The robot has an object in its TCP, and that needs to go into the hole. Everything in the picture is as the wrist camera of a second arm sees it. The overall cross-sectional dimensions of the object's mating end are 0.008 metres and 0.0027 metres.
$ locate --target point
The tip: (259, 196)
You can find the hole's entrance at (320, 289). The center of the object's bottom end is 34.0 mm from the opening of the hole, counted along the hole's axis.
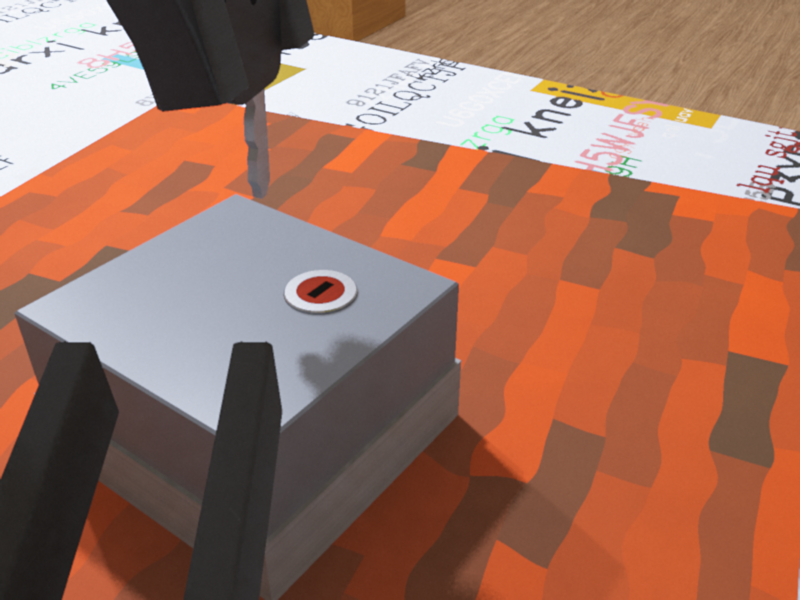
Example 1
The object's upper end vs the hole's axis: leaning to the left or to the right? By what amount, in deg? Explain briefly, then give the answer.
Tip at (259, 196)
30 mm back along its center line: (251, 81)
If it were straight, that would be at (247, 82)
The difference has a component of 4.8 px to the right
At about 4.31 px/mm, that's 4.8 / 4.31 = 1.1 mm
Its upper end leans asin(1.1 / 30) = 2° that way, so its tip points to the left
=> 2 deg right

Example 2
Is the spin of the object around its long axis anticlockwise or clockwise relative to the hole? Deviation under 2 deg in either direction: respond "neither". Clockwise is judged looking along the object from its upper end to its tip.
Anticlockwise

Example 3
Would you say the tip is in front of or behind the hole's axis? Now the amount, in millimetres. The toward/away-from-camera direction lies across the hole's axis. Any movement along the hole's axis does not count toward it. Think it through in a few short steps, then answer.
Tip at (259, 196), hole at (320, 289)
Gap along the axis ≈ 34.0 mm
Pushed straight in, it lands at (271, 303)
Its miss has a component of 9.8 px toward the viewer
Scale that way ≈ 2.03 px/mm
Offset = 9.8 / 2.03 = 4.8 mm
=> 4.8 mm in front

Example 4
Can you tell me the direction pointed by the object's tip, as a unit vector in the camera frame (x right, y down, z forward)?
[-0.03, 0.83, 0.56]
